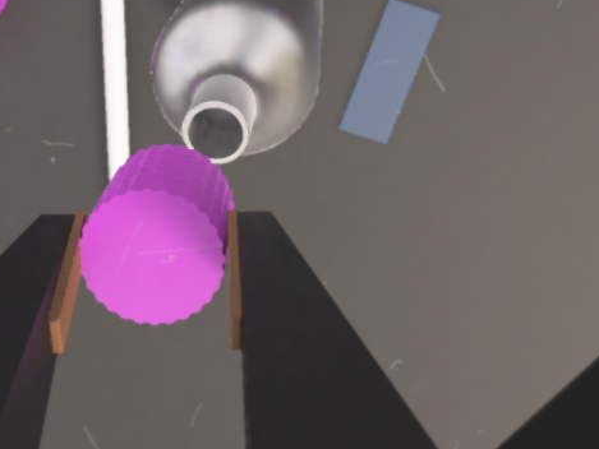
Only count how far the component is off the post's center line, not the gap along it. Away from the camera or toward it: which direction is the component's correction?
Away from the camera.

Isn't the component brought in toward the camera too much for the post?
Yes

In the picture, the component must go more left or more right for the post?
More right

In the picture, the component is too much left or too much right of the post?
Too much left

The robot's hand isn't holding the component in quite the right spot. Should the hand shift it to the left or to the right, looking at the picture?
It should shift it to the right.

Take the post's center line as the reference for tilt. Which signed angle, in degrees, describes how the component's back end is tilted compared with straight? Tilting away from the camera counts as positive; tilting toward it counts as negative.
-7°

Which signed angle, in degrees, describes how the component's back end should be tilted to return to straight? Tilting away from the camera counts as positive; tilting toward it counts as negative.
+7°
